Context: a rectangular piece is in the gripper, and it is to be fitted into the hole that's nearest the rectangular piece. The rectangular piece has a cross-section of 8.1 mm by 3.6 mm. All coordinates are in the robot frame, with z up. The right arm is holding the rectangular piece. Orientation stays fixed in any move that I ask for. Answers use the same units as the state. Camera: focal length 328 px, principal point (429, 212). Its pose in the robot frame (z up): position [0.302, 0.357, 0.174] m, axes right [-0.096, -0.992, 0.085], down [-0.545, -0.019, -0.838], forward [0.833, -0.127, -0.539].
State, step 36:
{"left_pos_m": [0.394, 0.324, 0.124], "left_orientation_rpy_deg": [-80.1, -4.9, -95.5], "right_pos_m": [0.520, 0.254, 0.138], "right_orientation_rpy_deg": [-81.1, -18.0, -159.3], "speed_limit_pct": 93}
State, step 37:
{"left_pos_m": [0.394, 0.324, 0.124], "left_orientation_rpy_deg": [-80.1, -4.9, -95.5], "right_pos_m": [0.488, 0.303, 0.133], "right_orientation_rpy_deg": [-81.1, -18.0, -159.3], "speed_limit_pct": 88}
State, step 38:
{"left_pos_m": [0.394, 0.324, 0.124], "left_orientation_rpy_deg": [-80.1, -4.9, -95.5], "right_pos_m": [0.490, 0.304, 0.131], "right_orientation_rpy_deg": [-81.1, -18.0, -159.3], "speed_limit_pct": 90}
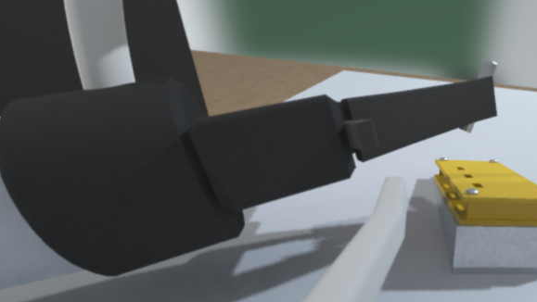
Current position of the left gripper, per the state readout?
[0.394, 0.324, 0.124]
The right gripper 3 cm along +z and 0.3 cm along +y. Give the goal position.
[0.490, 0.307, 0.161]
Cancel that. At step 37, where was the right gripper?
[0.488, 0.303, 0.133]
